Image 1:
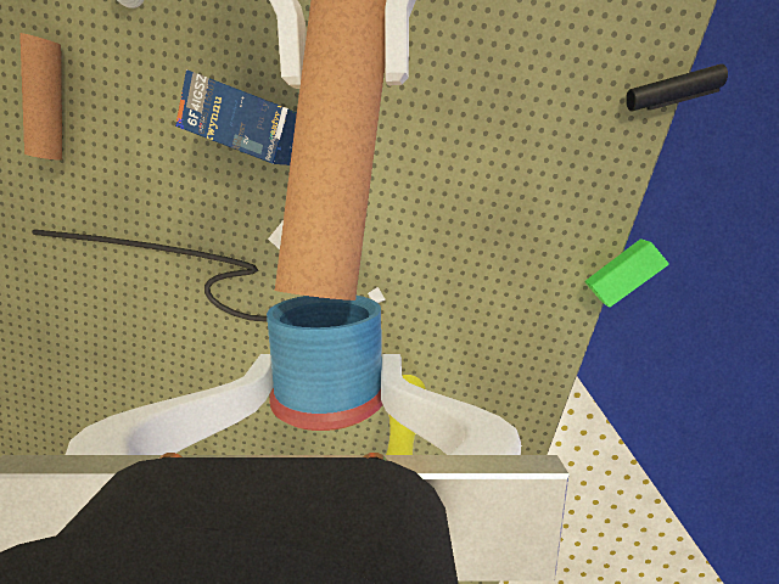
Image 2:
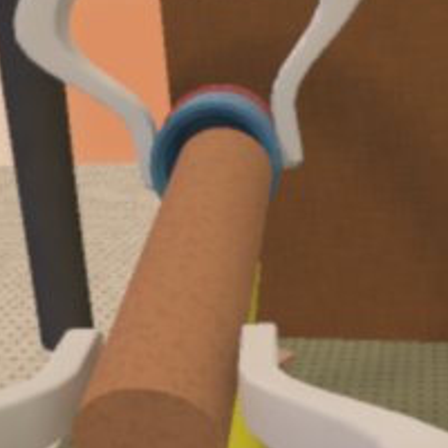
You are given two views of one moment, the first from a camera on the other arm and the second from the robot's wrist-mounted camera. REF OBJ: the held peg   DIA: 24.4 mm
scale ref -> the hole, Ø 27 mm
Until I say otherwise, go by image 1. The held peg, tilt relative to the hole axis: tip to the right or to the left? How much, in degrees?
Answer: 10° left
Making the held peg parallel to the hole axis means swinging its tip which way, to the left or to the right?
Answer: Right
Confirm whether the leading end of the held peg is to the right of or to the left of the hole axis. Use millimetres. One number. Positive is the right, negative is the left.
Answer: -2.5
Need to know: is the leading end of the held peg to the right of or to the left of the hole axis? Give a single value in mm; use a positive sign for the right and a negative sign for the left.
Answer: -2.5
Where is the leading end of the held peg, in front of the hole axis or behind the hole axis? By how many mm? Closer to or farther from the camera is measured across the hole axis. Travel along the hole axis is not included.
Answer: 1.3 mm behind
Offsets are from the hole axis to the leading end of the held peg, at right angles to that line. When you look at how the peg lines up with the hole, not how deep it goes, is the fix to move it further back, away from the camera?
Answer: No
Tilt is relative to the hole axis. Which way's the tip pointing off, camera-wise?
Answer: Toward the camera.
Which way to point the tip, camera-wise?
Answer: Away from the camera.
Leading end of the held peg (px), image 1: (315, 295)
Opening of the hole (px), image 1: (324, 309)
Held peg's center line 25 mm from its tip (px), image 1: (326, 213)
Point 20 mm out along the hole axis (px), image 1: (321, 244)
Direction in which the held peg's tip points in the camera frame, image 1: [-0.13, 0.99, 0.01]
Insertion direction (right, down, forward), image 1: [0.00, 0.96, 0.28]
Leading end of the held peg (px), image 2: (224, 171)
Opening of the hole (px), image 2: (214, 166)
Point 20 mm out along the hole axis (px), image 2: (208, 183)
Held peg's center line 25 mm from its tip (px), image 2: (210, 224)
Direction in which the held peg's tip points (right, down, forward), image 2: [0.08, -0.51, 0.85]
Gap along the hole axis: 4.2 mm
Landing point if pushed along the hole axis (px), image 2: (225, 168)
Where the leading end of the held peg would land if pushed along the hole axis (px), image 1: (316, 308)
